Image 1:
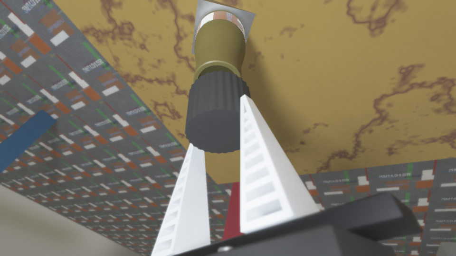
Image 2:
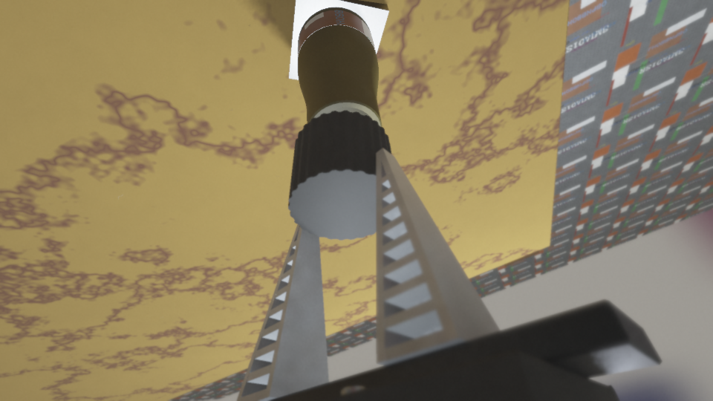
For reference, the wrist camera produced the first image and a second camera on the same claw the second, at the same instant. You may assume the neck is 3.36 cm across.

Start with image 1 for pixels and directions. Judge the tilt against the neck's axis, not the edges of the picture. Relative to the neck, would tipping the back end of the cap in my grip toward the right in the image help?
No
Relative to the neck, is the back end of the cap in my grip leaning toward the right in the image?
Yes
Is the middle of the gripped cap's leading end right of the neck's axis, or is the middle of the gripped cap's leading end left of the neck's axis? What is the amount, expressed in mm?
right, 2.0 mm
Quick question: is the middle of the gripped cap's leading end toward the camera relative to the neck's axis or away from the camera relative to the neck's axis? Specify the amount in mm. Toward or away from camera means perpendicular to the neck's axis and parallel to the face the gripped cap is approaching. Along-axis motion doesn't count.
away, 1.4 mm
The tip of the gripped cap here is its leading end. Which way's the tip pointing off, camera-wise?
Toward the camera.
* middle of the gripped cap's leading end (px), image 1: x=219, y=96
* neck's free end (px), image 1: x=217, y=83
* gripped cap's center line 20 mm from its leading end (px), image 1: x=220, y=118
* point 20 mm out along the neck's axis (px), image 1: x=216, y=101
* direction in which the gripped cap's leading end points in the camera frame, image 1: [-0.03, -0.77, 0.63]
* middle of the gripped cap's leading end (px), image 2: x=342, y=150
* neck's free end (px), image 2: x=345, y=133
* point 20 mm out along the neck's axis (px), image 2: x=348, y=165
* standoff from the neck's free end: 12.8 mm
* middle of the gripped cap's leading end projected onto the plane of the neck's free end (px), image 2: x=340, y=130
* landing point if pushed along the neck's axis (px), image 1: x=220, y=84
